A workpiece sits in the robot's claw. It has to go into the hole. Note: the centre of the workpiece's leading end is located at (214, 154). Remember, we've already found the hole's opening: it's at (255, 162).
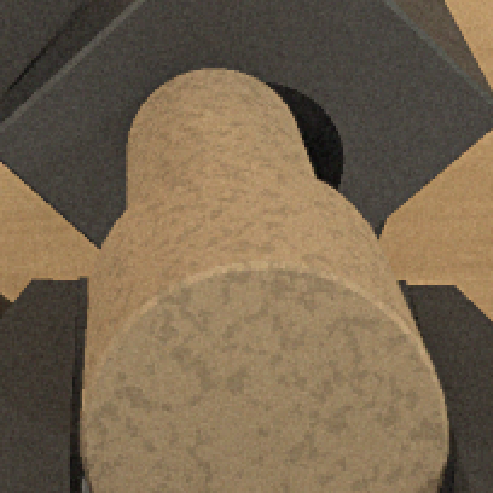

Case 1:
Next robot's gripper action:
Swing the workpiece's tail end 9 deg farther from the camera, pivoting on its leading end. Shift the workpiece 6 mm right and 3 mm farther from the camera. Then push it straight in.
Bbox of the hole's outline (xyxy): [167, 82, 343, 240]
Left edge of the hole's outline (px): (168, 173)
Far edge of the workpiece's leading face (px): (226, 238)
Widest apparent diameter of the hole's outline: 177 px
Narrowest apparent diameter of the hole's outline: 158 px
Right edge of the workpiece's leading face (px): (301, 142)
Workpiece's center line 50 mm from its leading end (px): (243, 321)
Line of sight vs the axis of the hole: 30 deg
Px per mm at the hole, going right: 7.0
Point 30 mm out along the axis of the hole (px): (276, 288)
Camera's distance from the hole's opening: 21.0 cm
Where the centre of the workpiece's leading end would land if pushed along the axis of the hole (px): (213, 146)
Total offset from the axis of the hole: 7 mm
